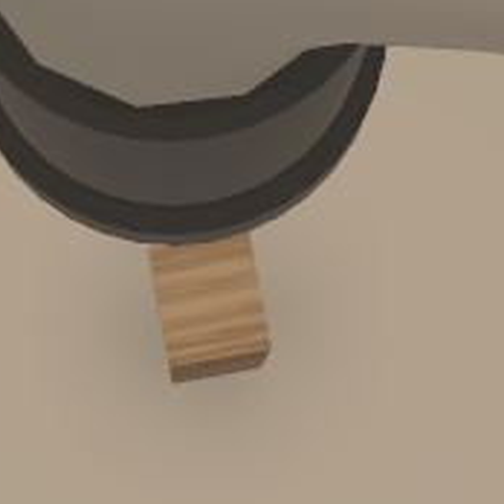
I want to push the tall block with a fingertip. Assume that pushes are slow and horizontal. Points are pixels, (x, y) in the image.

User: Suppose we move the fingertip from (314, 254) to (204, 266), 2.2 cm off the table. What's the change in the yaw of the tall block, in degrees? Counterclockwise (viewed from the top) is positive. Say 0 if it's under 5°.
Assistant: 38
